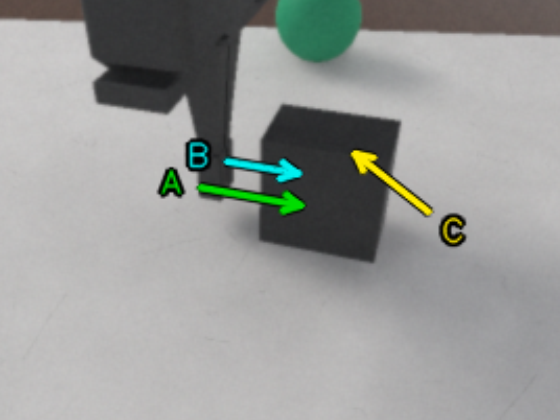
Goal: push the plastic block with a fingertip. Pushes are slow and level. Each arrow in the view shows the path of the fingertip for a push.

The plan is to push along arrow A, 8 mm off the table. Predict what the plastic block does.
It slides along with almost no turn.
